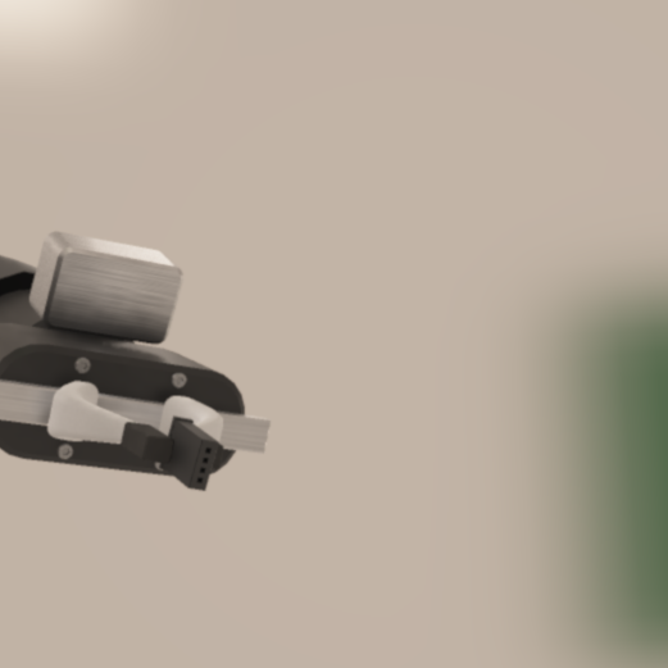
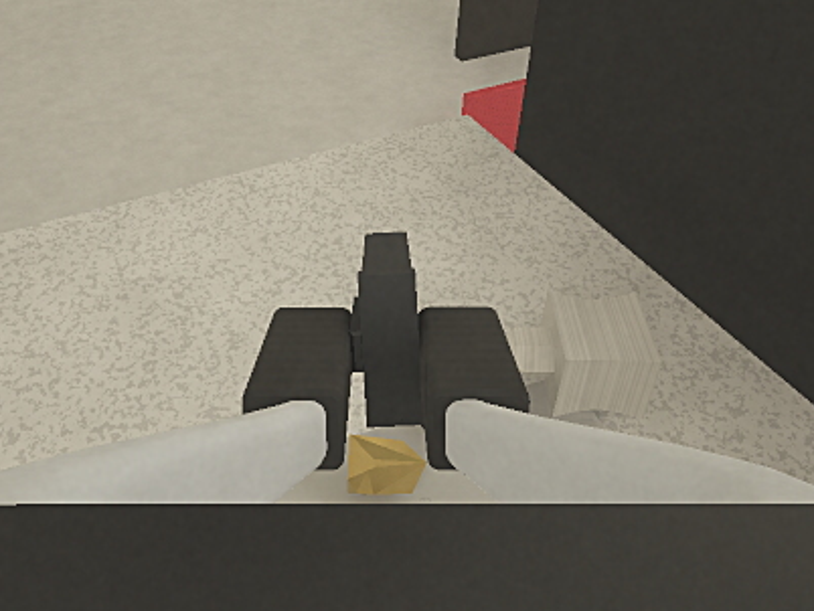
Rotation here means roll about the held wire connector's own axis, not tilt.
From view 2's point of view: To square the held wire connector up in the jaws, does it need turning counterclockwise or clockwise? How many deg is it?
3° clockwise

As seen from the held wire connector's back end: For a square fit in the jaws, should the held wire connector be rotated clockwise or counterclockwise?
clockwise
